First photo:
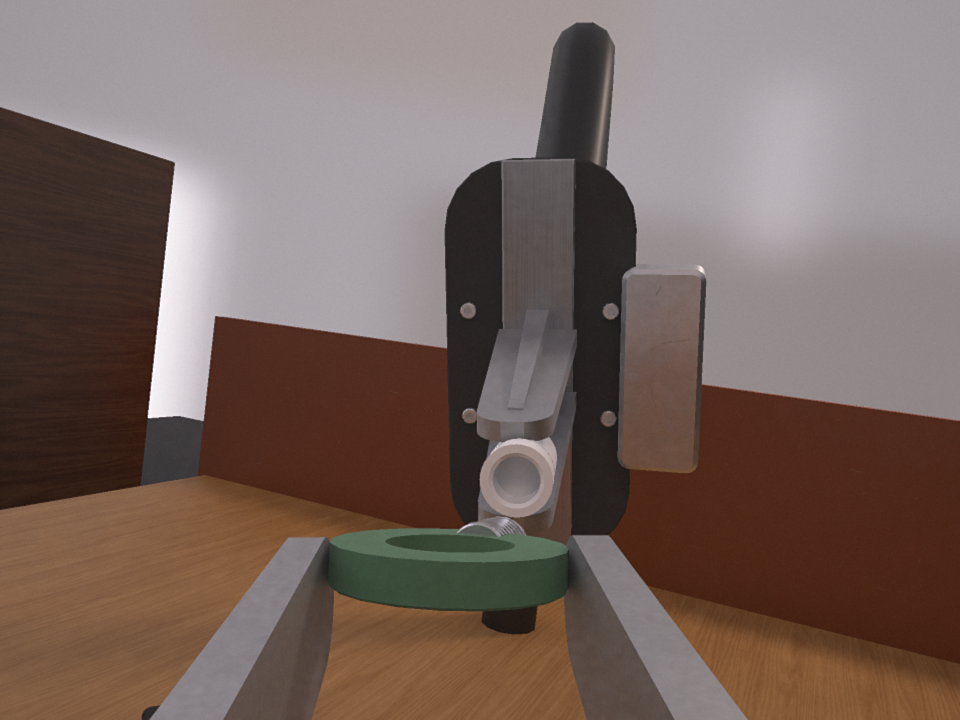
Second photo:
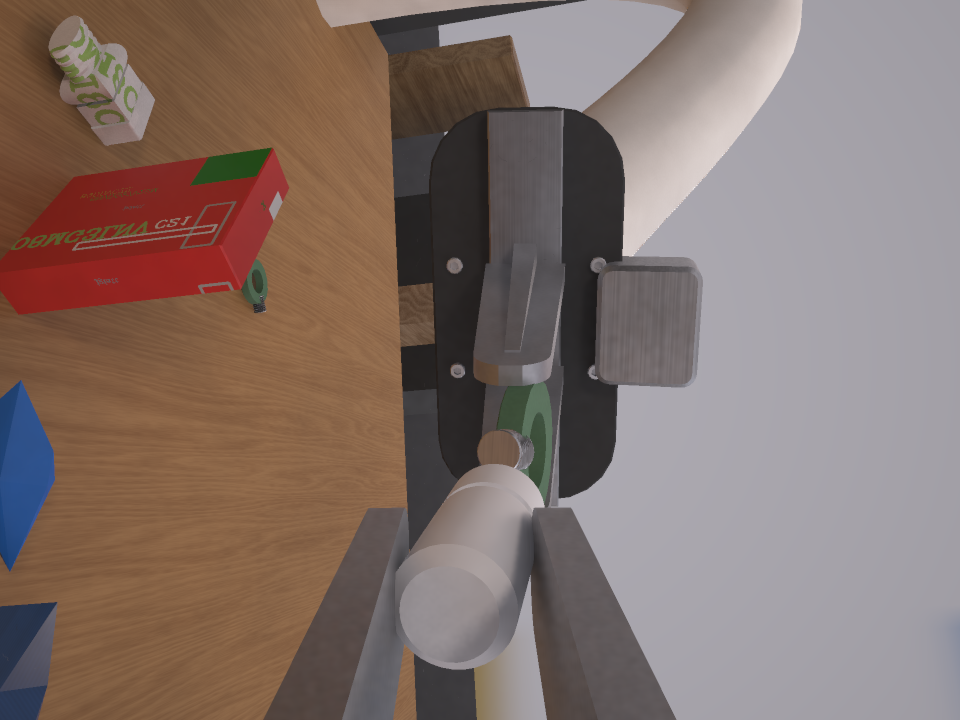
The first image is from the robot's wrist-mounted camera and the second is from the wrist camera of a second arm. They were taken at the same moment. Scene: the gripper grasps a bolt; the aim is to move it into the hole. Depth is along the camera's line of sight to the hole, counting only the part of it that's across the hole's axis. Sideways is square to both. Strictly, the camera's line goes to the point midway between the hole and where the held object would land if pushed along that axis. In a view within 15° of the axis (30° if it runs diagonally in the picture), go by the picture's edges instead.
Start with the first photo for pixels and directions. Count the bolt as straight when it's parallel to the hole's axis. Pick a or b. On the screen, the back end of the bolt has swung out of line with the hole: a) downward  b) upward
b

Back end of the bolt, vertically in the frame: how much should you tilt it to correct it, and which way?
7°, down

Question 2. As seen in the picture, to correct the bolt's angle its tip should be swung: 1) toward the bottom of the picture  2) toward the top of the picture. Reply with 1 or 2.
2

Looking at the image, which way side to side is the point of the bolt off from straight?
Right

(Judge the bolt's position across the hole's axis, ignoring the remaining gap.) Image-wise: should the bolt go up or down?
Up

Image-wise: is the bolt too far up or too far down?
Too far down
